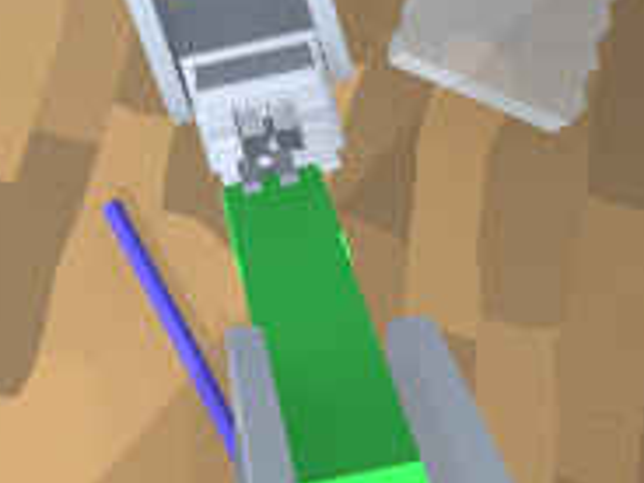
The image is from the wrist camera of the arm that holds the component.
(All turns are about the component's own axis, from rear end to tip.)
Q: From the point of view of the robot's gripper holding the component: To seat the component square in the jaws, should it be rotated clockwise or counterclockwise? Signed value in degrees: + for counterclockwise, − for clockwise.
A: -11

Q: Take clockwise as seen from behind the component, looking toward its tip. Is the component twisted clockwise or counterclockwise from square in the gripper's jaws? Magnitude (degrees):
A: 11° counterclockwise

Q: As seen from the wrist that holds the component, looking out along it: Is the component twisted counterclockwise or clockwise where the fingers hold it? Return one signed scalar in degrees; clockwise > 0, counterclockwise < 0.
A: -11

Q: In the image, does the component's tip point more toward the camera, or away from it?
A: Away
